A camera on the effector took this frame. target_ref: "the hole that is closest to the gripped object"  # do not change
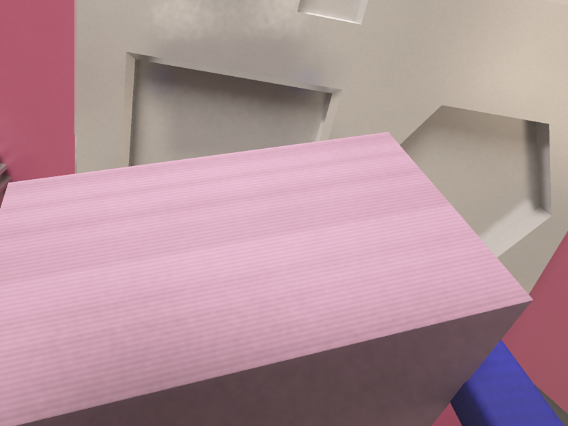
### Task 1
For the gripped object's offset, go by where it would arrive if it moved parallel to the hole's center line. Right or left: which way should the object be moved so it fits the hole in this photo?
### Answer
left
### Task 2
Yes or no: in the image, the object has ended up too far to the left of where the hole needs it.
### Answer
No
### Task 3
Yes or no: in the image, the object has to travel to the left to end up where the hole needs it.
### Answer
Yes
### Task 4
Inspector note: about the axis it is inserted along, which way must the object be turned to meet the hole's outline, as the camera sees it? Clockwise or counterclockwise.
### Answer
clockwise
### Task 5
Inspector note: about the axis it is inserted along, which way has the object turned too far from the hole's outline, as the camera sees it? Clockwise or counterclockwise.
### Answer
counterclockwise
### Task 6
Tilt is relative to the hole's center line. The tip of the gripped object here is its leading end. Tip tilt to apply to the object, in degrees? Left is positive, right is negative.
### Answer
-12°
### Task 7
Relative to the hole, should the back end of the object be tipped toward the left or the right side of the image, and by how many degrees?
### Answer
Toward the left side, 12 degrees
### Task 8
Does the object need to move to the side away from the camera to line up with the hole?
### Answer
Yes
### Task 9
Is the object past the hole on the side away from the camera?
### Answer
No
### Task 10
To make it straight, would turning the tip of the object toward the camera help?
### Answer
No
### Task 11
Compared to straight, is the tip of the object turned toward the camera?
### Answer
Yes
